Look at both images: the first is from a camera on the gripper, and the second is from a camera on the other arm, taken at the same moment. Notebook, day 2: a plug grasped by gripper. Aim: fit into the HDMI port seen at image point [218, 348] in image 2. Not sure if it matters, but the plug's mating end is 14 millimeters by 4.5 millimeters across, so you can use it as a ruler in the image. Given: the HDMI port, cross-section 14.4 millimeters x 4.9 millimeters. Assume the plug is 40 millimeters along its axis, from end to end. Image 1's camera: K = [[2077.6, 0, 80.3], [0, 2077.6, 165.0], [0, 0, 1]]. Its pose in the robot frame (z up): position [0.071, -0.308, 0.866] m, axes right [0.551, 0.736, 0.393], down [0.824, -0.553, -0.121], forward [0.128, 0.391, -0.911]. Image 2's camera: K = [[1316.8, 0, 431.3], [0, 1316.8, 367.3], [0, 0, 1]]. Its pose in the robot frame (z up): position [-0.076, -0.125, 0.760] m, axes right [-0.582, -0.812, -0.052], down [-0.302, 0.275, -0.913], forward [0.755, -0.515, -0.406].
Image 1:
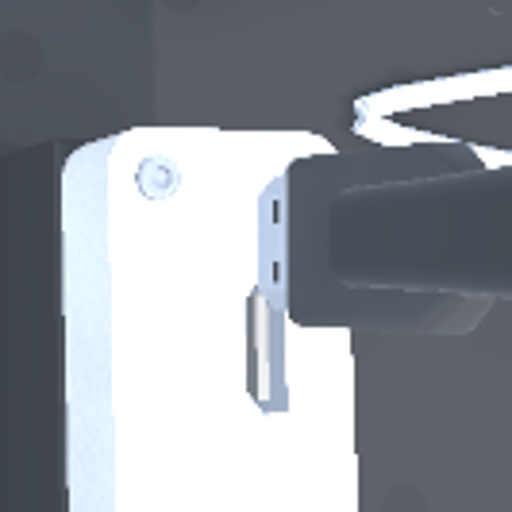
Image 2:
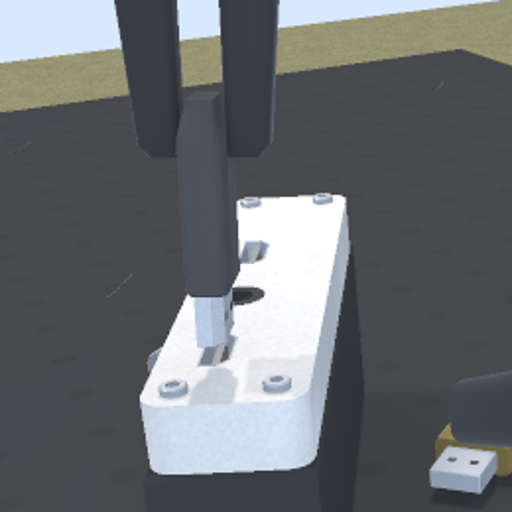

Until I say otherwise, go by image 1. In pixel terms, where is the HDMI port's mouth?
[266, 347]
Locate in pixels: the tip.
[277, 242]
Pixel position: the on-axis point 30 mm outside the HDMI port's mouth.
[417, 333]
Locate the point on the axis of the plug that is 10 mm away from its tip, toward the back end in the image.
[320, 241]
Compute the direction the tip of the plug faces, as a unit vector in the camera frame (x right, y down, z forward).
[-0.35, 0.05, 0.94]
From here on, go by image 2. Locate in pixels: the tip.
[216, 334]
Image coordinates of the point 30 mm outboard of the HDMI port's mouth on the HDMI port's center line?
[198, 187]
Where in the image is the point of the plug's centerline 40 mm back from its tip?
[203, 97]
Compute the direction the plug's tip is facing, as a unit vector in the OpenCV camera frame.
[0.00, 0.94, 0.34]
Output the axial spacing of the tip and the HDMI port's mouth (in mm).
7 mm
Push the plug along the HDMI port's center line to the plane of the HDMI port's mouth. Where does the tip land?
[221, 372]
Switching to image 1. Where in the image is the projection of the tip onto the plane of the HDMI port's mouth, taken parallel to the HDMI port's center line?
[245, 248]
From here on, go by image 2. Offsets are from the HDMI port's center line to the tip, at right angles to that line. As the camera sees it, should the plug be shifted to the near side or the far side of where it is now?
the far side
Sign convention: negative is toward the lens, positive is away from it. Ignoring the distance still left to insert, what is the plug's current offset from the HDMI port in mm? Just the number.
-11
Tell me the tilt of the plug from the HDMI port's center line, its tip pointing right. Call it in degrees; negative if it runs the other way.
-4
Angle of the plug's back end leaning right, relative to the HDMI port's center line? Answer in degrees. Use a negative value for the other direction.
4
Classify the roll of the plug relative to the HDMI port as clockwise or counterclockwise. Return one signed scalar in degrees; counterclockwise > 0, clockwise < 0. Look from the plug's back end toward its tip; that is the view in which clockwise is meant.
0
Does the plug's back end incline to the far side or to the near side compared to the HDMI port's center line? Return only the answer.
Far side
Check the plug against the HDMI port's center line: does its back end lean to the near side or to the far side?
Far side
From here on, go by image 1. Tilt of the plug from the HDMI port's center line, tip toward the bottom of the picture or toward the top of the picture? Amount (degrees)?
Up, 4°
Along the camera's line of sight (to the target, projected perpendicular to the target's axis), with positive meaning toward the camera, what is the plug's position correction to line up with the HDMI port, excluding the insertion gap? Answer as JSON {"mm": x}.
{"mm": -1}
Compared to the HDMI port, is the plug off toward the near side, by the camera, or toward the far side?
Toward the near side, 1 mm.
